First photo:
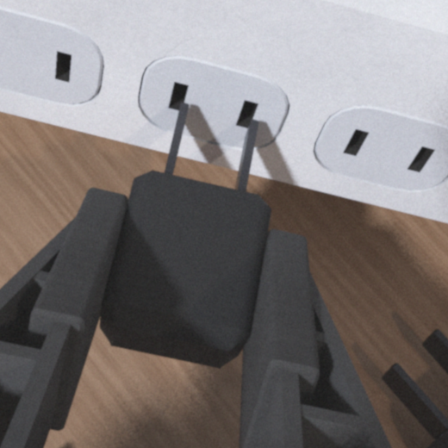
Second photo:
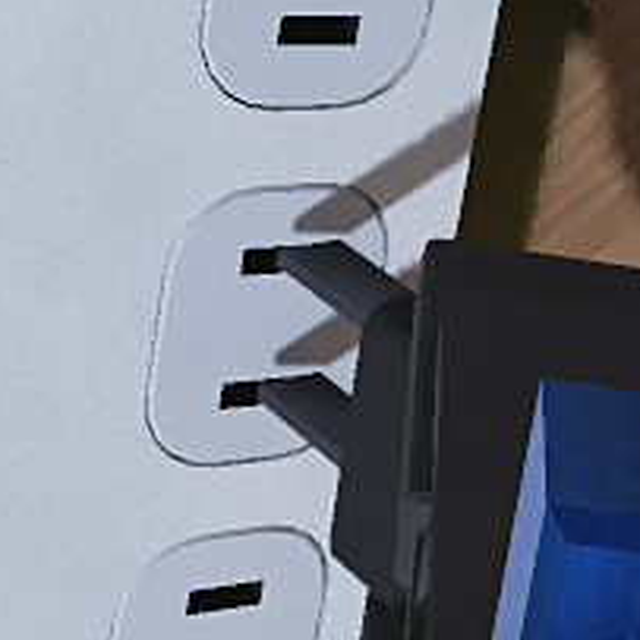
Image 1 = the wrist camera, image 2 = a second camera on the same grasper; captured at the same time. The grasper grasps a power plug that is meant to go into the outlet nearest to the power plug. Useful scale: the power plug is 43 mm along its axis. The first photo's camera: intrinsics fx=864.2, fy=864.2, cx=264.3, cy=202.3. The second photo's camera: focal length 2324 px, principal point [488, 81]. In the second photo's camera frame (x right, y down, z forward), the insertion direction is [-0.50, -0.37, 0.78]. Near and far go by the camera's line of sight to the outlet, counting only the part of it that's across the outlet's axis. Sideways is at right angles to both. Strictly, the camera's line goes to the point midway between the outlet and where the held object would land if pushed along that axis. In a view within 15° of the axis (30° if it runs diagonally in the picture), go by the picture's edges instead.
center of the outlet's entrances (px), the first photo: [212, 105]
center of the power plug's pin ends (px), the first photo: [218, 119]
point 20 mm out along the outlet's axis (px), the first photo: [193, 195]
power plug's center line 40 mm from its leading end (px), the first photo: [173, 328]
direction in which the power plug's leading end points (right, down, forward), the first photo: [0.15, -0.88, 0.46]
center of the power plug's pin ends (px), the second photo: [296, 317]
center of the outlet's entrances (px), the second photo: [270, 326]
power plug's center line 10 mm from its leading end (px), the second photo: [363, 370]
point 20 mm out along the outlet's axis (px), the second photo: [379, 441]
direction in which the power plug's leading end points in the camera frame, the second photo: [-0.61, -0.36, 0.70]
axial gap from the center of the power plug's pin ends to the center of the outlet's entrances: 1.5 mm
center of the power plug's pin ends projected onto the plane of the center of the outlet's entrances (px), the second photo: [288, 309]
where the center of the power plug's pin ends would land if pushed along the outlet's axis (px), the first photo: [219, 113]
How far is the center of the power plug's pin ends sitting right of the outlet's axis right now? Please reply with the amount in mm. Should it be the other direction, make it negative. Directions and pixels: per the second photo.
2.1
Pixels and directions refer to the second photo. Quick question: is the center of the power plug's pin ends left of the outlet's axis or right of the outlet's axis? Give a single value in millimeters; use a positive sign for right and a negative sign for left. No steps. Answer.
2.1
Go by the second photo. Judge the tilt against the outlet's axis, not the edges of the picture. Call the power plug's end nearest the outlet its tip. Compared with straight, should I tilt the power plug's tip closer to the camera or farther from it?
Farther from the camera.
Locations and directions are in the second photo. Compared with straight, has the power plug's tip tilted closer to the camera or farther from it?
Closer to the camera.
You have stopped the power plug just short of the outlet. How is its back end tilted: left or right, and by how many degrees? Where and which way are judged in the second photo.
Right, 5°
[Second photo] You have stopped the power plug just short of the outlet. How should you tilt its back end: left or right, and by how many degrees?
Left, 5°
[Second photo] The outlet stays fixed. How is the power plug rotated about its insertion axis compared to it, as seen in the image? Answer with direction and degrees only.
counterclockwise 2 degrees
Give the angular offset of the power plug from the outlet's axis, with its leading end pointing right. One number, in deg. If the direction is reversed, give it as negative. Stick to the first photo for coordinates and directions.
0
